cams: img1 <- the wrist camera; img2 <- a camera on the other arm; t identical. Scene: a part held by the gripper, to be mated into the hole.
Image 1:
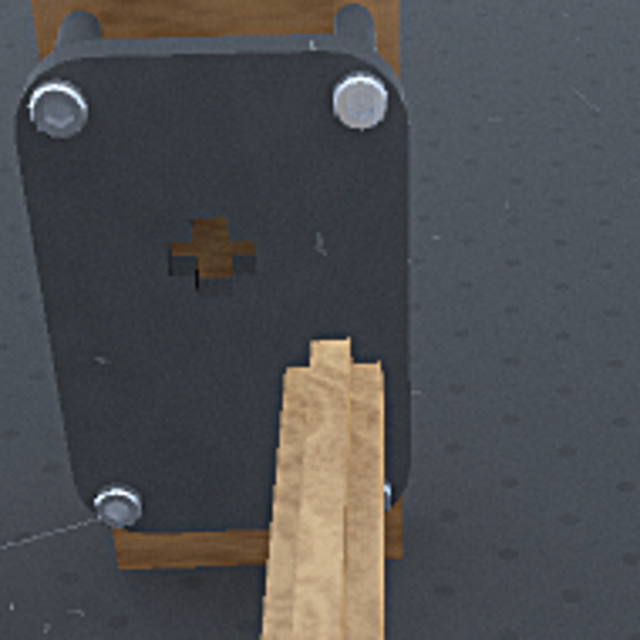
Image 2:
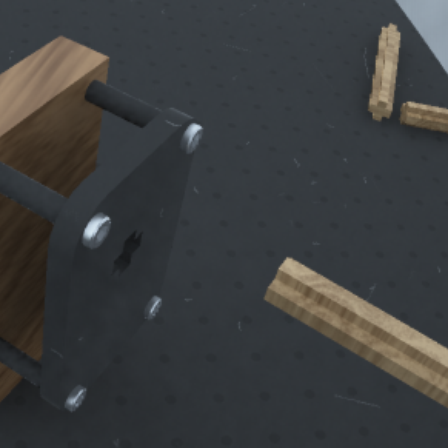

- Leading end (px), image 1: (334, 381)
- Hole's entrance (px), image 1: (211, 258)
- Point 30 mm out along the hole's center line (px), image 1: (200, 394)
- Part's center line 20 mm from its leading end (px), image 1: (330, 492)
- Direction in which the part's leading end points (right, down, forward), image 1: [-0.01, -0.63, 0.78]
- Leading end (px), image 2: (277, 278)
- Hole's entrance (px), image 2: (127, 253)
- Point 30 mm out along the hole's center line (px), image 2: (257, 326)
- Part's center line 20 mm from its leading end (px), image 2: (361, 327)
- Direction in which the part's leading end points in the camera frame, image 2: [-0.81, -0.48, 0.33]
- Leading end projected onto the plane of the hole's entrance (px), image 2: (162, 216)
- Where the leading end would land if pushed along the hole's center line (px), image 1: (329, 257)

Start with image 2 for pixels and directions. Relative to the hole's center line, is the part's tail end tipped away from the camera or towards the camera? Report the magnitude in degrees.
2° towards

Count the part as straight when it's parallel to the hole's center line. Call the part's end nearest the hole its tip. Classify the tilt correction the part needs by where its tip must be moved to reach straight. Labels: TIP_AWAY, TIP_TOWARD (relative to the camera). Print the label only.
TIP_TOWARD

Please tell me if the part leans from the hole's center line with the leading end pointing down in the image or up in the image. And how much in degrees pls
2° up

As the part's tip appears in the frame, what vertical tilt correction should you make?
Tip tilted down

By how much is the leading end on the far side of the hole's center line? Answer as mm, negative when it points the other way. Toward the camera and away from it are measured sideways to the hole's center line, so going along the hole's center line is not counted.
9.6

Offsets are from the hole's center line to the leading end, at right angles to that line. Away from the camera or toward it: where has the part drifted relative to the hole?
Away from it

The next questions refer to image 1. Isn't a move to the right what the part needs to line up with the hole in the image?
No

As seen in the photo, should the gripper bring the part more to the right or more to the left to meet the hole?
It should bring it more to the left.
